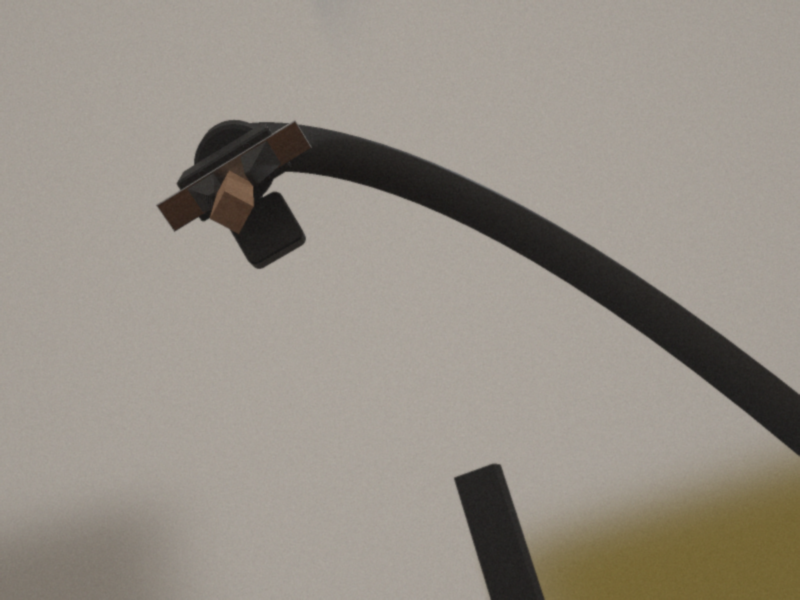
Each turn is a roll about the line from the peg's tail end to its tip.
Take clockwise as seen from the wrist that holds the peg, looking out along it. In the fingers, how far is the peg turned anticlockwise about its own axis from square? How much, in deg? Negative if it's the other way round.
-30

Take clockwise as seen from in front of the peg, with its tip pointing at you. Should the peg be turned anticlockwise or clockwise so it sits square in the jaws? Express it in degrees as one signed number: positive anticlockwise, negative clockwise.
-30

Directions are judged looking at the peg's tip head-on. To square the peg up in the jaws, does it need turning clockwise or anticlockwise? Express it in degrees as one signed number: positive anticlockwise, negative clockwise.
-30
